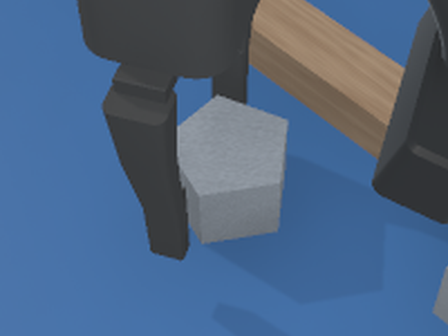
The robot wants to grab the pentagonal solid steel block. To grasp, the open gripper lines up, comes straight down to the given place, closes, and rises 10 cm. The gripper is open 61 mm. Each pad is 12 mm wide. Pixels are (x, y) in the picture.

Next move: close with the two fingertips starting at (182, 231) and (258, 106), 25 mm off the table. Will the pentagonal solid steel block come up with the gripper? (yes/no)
yes
